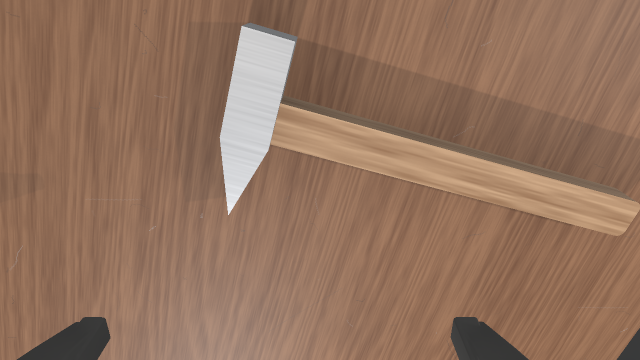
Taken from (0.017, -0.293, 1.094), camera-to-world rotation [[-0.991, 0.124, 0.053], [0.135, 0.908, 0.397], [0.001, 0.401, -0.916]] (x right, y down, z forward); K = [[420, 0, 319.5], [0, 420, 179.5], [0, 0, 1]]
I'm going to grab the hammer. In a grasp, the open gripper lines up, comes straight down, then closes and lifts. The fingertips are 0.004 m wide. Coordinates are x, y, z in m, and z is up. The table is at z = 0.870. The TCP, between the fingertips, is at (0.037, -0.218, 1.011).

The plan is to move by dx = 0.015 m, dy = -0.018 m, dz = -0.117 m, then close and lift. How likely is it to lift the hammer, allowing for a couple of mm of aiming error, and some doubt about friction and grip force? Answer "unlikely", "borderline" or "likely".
borderline

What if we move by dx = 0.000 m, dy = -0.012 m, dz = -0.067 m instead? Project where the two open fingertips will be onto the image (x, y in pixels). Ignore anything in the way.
(177, 178) and (401, 178)

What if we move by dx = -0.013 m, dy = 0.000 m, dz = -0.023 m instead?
(184, 267) and (471, 267)
